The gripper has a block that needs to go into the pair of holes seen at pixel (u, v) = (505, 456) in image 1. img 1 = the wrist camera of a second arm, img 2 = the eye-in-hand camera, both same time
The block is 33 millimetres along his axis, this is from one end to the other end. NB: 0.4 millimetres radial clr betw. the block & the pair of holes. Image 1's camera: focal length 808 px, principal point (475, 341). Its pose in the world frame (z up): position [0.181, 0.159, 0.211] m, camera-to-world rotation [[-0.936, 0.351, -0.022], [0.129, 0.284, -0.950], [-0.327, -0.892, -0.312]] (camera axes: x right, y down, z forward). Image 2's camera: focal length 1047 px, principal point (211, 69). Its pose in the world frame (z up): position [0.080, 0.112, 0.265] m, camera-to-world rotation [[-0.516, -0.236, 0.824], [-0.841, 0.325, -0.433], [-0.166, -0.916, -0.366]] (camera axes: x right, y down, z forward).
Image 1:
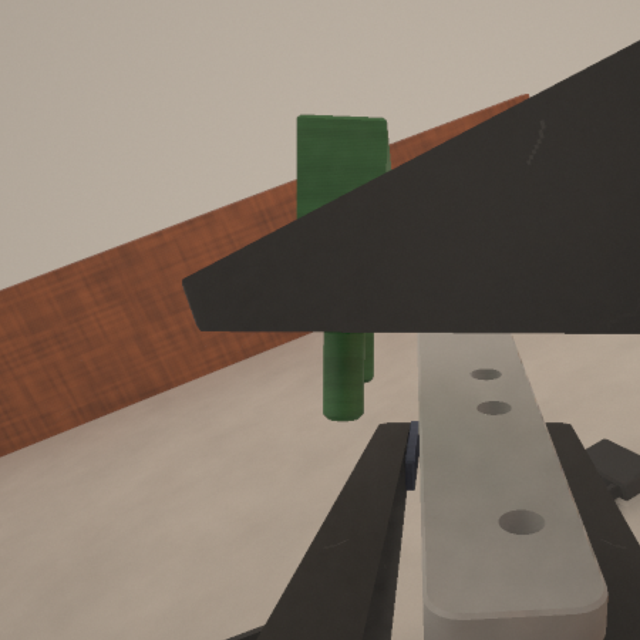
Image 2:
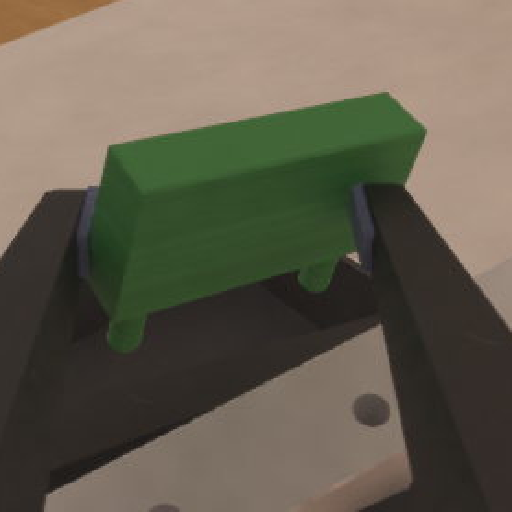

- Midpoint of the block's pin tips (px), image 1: (352, 397)
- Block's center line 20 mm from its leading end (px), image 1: (353, 249)
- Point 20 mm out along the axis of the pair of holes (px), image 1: (507, 315)
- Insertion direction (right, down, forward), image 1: [0.00, 0.95, 0.32]
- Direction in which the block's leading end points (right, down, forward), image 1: [-0.02, 1.00, 0.08]
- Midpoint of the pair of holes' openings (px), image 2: (272, 464)
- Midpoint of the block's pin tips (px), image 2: (222, 311)
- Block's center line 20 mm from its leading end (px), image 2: (255, 210)
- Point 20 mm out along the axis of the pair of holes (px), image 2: (274, 376)
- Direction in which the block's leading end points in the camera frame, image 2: [-0.21, 0.81, 0.54]
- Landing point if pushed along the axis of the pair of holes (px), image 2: (223, 343)
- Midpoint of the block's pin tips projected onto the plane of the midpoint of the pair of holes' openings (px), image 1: (354, 448)
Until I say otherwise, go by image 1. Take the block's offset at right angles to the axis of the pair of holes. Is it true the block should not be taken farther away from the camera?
Yes
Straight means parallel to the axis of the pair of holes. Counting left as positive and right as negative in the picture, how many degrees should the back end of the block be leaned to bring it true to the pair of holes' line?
2.4°
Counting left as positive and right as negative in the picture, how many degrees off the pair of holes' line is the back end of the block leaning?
-2.4°
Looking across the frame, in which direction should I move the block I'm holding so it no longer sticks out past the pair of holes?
To the right.
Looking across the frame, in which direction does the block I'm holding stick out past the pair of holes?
To the left.
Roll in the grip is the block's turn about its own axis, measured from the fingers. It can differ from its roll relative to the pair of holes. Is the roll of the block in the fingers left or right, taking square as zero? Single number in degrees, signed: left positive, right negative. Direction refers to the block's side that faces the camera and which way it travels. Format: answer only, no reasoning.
-30.8
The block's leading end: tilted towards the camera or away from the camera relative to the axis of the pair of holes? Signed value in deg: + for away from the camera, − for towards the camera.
-14.2
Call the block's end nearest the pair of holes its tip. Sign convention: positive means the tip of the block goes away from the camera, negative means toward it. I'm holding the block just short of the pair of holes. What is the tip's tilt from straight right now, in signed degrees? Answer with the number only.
-14.2
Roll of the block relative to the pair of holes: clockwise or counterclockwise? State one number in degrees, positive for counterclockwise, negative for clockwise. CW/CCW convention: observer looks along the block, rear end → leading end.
+0.8
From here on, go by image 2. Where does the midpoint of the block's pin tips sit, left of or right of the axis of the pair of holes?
Left
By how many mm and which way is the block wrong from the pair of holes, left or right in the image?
7.0 mm left
